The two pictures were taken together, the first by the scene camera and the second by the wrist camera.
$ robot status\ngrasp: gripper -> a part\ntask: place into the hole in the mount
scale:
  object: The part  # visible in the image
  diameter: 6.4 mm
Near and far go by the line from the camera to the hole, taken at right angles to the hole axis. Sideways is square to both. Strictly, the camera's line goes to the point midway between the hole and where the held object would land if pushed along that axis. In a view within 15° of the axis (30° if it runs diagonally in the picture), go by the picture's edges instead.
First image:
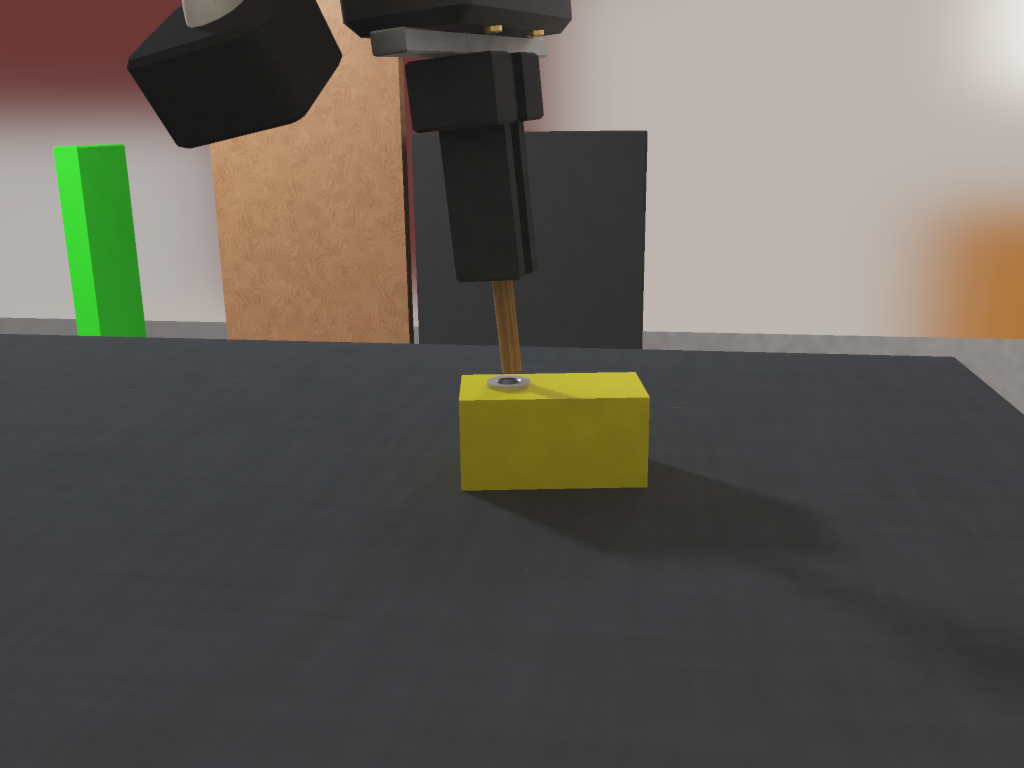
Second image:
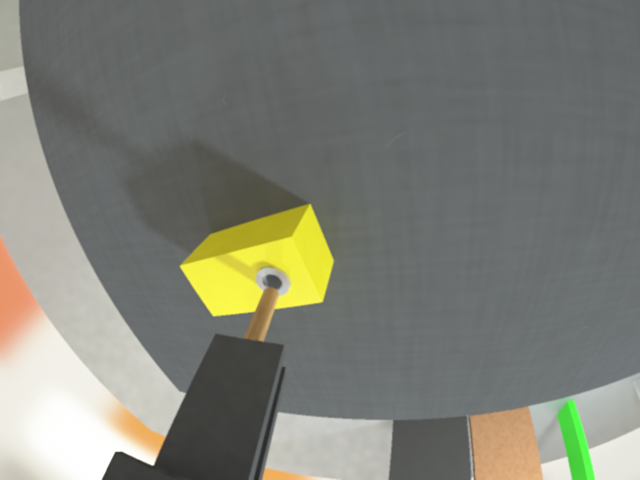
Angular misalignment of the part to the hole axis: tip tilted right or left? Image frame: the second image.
left

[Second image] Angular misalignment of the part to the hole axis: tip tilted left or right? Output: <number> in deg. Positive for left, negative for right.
3

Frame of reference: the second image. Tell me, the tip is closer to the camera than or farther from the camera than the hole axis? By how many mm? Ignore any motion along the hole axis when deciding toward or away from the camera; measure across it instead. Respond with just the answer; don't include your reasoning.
3.1 mm farther

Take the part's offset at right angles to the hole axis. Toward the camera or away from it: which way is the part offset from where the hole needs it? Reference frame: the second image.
Away

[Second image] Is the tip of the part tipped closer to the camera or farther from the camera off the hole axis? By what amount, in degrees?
4° farther

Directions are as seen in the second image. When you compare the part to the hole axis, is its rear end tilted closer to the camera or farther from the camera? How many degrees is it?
4° closer

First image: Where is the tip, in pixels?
(512, 371)

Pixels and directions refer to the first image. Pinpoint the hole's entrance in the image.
(508, 380)

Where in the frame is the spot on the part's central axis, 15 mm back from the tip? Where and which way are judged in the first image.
(507, 326)

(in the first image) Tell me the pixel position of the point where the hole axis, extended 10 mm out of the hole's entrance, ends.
(508, 350)

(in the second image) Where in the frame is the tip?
(271, 292)

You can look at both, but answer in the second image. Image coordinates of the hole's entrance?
(272, 282)

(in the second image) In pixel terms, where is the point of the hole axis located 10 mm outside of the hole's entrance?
(263, 299)

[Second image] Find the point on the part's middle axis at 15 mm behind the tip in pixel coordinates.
(261, 319)

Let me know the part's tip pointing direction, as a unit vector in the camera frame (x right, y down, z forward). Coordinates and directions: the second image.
[0.11, -0.47, 0.88]

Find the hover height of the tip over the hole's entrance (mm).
2.2

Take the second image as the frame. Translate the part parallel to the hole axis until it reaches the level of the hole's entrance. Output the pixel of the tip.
(273, 289)

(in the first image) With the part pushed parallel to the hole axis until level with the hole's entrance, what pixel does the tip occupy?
(512, 378)
